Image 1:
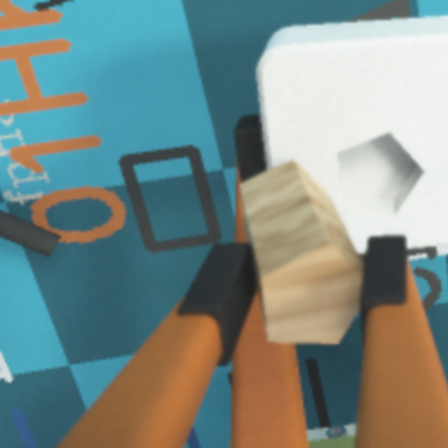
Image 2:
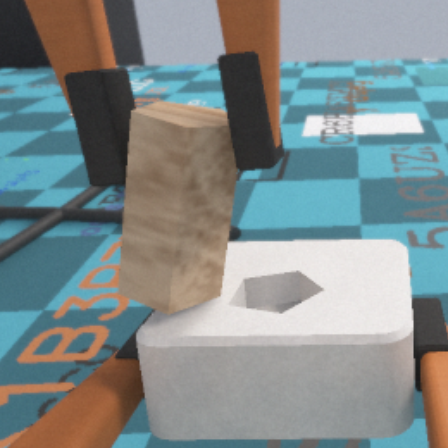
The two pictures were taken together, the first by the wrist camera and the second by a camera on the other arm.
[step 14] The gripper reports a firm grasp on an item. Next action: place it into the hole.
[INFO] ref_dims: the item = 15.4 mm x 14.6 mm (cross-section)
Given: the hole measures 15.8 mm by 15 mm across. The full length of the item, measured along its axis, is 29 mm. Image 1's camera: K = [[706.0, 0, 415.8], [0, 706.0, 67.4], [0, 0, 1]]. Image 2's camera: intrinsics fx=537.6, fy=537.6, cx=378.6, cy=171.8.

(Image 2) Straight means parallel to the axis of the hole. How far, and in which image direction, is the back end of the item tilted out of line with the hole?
12° to the right
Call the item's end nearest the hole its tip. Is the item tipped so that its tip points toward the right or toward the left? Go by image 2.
Its tip points toward the left.
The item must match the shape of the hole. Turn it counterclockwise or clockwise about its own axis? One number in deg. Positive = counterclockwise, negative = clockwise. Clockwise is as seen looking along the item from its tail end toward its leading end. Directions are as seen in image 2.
0
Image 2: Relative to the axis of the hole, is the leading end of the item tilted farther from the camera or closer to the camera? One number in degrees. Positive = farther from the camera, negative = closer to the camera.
6
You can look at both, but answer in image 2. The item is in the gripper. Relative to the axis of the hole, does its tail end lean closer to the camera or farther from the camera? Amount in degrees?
closer, 6°
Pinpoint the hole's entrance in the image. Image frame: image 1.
(377, 175)
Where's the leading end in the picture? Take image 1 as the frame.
(282, 202)
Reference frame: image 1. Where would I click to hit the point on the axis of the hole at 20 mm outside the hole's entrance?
(383, 230)
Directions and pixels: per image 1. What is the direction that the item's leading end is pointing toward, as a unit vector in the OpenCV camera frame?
[-0.32, -0.26, 0.91]
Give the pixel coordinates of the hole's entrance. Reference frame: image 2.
(275, 290)
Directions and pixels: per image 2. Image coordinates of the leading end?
(171, 287)
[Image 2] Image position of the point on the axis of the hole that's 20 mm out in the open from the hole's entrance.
(266, 175)
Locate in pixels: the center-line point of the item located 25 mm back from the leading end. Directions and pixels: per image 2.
(187, 140)
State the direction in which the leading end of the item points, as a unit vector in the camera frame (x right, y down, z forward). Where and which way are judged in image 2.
[-0.20, 0.94, 0.27]
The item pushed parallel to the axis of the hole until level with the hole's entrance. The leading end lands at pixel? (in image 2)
(173, 299)
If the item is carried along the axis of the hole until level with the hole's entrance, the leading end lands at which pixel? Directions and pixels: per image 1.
(283, 197)
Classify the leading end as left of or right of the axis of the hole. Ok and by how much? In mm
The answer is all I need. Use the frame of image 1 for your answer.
left, 16.0 mm
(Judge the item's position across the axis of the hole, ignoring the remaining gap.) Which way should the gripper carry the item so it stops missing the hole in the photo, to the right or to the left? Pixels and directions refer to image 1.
It should carry it to the right.
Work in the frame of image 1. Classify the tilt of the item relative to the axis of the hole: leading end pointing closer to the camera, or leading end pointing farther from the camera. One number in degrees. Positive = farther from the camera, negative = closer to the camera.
0
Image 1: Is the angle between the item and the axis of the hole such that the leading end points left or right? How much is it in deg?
left, 13°
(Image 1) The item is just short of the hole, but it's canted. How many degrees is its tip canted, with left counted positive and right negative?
+13°
